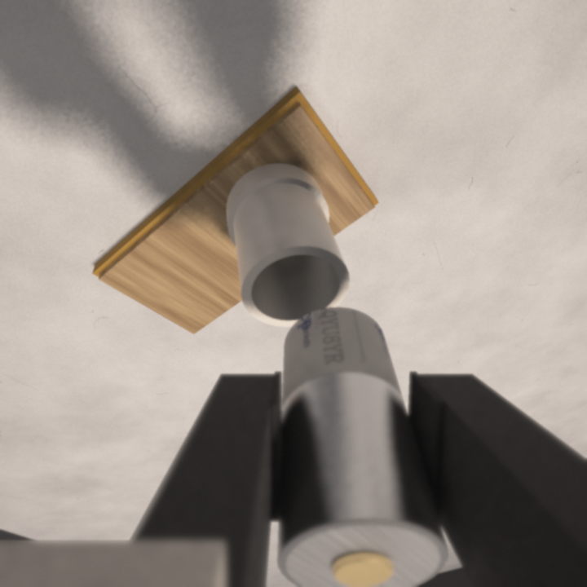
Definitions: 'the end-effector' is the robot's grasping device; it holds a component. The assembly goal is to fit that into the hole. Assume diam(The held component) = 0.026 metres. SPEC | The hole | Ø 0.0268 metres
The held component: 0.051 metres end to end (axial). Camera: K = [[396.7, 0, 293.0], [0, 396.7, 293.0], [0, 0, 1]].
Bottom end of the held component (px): [334, 347]
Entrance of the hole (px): [296, 290]
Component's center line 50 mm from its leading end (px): [362, 564]
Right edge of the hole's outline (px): [339, 277]
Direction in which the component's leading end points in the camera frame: [0.00, -0.55, 0.83]
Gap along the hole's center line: 23 mm
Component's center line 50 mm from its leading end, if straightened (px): [406, 579]
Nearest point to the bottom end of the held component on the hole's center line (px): [311, 350]
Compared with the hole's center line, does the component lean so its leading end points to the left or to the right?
Right
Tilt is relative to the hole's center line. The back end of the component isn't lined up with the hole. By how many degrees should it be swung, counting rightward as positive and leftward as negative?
+7°
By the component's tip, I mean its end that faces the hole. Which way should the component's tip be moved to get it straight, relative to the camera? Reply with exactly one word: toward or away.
toward
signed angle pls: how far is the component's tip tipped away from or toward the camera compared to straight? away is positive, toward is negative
+13°
